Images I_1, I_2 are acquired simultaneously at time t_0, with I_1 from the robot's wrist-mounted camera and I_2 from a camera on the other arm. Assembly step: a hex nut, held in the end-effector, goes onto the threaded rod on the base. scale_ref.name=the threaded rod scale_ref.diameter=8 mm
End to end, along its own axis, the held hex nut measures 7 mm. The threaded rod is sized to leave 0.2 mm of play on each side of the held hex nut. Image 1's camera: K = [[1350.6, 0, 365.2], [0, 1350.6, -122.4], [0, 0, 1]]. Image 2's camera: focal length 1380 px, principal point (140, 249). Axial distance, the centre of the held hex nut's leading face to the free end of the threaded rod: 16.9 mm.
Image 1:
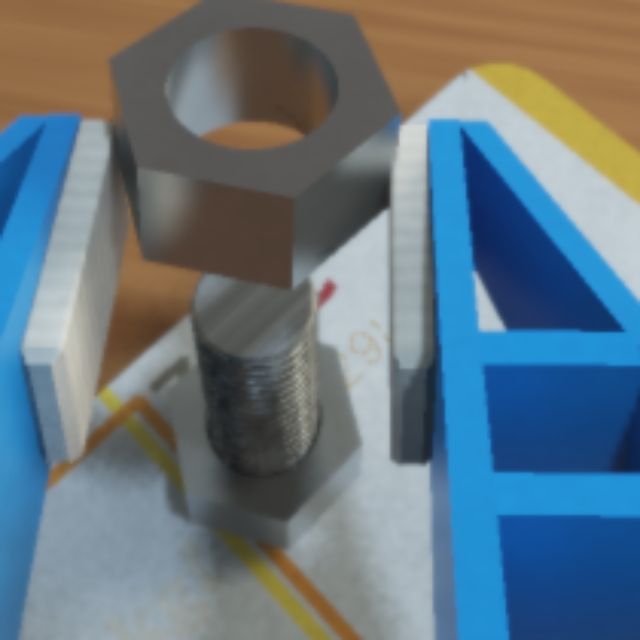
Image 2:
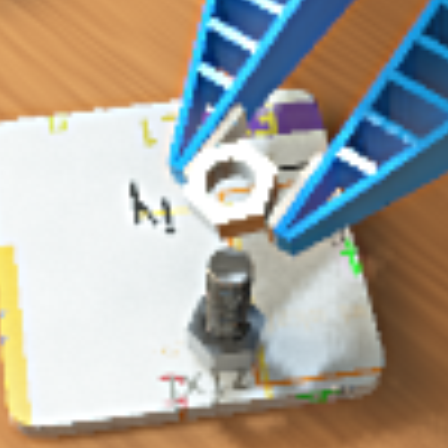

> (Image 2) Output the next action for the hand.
Tilt the hex nut's top 8.1 deg right and 9.7 deg away from the camera, pivoting on its bottom. Move the hex nut 1.3 mm towards the camera. Then push it straight on.
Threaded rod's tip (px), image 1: (254, 300)
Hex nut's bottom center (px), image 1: (252, 180)
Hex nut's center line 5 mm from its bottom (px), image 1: (252, 111)
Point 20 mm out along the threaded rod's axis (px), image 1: (240, 128)
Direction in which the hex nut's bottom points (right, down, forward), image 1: [-0.05, 0.81, 0.58]
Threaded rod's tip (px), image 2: (230, 265)
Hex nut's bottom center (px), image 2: (235, 201)
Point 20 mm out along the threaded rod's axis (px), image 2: (234, 196)
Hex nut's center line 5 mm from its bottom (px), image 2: (231, 186)
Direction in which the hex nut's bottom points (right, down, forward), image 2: [0.18, 0.41, 0.89]
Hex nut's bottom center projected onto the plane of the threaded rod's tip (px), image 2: (231, 258)
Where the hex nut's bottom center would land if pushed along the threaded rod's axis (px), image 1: (262, 319)
